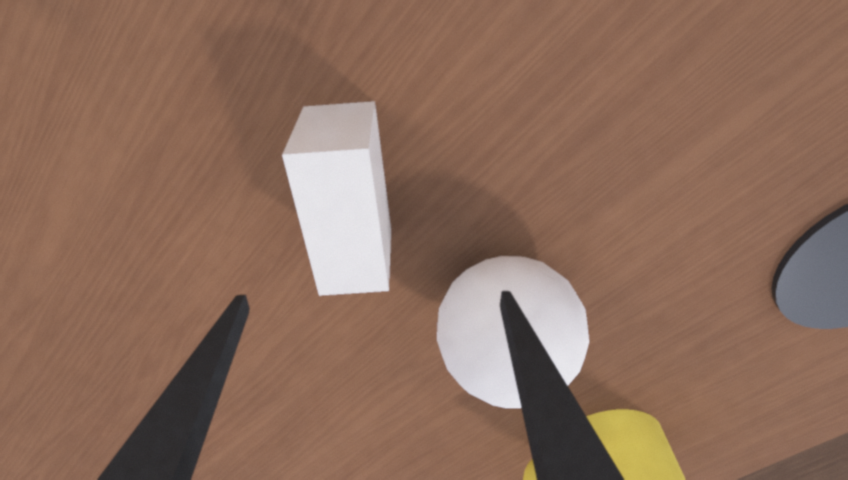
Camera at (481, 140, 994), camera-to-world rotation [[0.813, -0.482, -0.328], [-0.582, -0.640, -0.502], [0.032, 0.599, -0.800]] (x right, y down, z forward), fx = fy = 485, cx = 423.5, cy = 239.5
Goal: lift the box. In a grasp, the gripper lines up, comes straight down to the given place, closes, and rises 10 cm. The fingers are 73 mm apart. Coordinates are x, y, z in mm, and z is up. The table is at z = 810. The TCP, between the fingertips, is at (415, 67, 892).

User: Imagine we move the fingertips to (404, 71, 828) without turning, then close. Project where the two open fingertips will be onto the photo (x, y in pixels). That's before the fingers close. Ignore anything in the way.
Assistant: (262, 196) and (445, 194)

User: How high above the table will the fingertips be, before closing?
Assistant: 18 mm

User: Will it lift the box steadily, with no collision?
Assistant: Yes

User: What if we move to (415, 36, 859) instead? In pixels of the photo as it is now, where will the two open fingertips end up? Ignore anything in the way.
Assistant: (335, 288) and (528, 285)

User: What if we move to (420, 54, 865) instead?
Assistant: (306, 263) and (519, 260)

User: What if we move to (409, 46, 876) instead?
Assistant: (294, 313) and (508, 310)

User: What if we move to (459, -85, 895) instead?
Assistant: (603, 471) and (777, 467)
